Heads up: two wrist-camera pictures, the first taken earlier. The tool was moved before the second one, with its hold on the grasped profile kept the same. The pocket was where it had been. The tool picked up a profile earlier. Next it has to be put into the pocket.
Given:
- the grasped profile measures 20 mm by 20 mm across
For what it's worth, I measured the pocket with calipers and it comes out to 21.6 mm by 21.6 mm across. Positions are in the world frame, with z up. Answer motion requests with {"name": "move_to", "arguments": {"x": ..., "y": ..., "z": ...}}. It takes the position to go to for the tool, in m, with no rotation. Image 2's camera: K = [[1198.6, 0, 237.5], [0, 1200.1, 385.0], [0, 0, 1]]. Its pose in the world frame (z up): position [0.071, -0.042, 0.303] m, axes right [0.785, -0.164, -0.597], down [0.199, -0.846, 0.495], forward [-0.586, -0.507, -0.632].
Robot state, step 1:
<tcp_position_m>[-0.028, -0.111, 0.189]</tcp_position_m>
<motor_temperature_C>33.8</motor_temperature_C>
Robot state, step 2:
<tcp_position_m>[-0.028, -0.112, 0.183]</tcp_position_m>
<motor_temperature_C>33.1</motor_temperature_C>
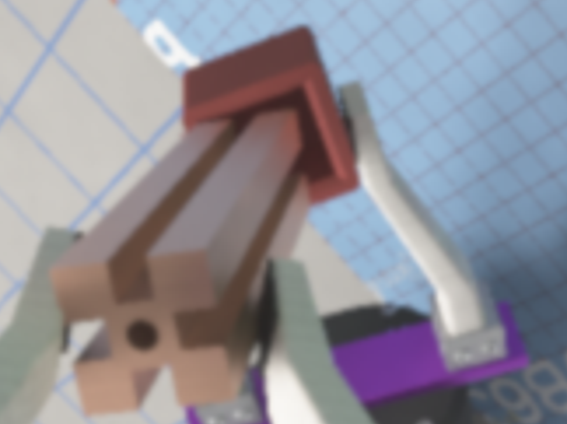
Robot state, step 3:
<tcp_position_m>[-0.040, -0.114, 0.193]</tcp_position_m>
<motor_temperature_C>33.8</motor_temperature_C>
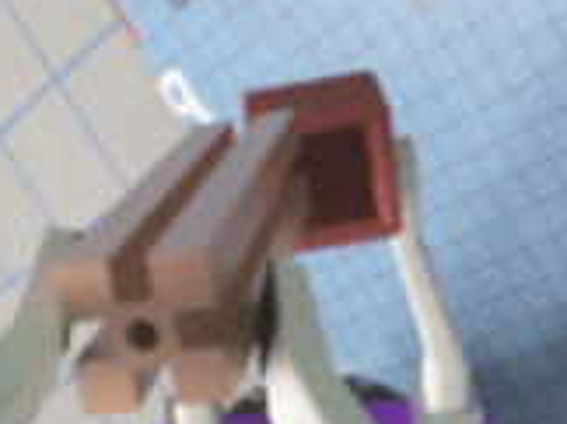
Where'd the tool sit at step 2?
[-0.028, -0.112, 0.183]

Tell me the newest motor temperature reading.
33.8 C

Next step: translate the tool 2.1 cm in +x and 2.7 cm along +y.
{"name": "move_to", "arguments": {"x": -0.019, "y": -0.087, "z": 0.193}}
